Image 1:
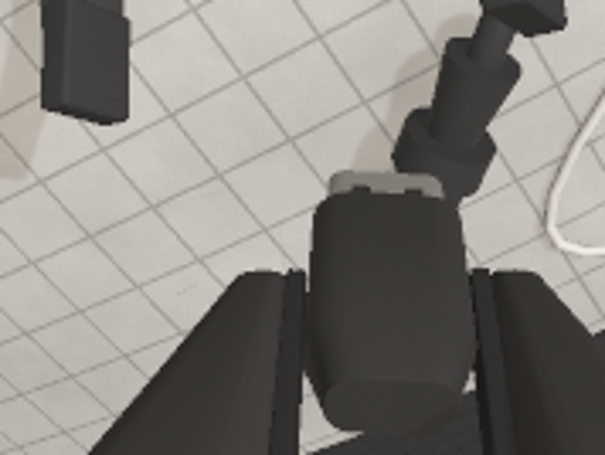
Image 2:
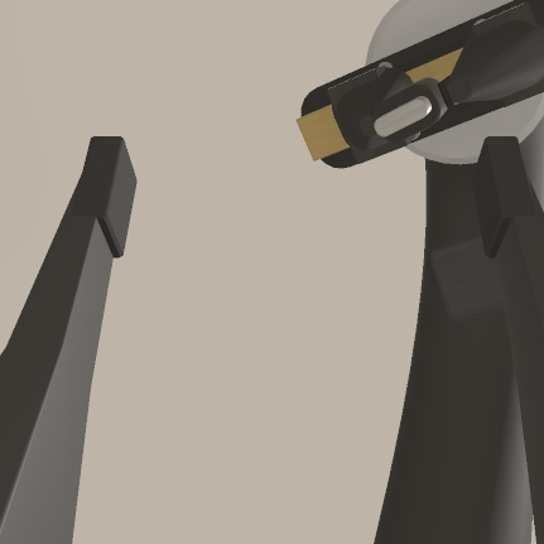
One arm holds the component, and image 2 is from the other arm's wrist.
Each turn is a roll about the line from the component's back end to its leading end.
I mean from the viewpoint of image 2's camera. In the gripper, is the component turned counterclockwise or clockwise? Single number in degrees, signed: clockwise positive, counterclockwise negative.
-5
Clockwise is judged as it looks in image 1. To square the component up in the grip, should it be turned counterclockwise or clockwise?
Counterclockwise
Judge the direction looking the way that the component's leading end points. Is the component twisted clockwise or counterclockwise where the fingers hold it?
Clockwise
